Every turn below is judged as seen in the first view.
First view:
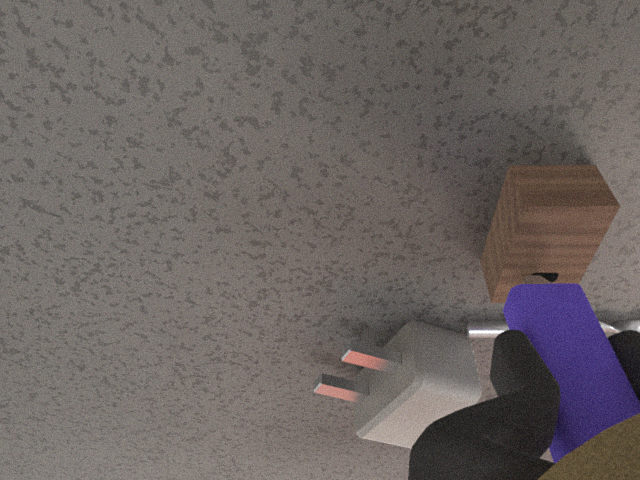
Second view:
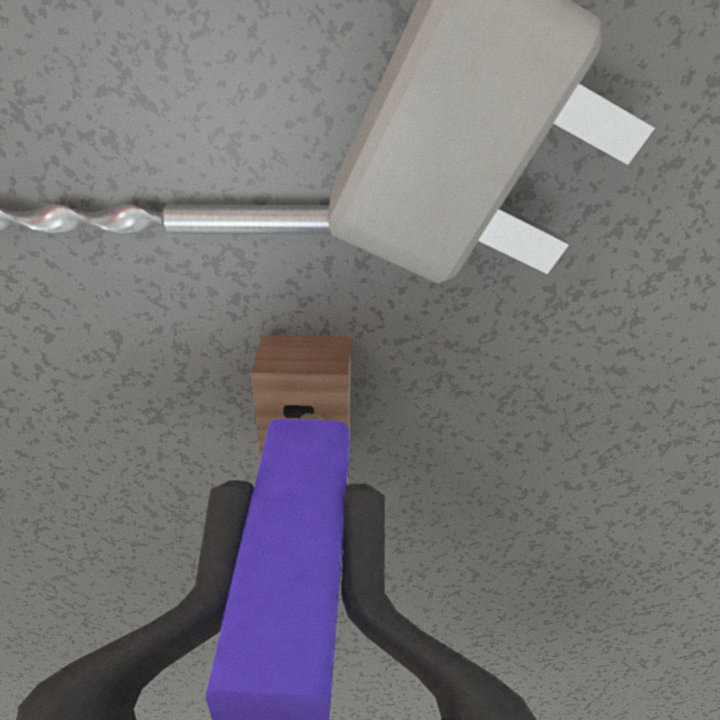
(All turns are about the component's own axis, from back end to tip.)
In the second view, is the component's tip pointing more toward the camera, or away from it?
away
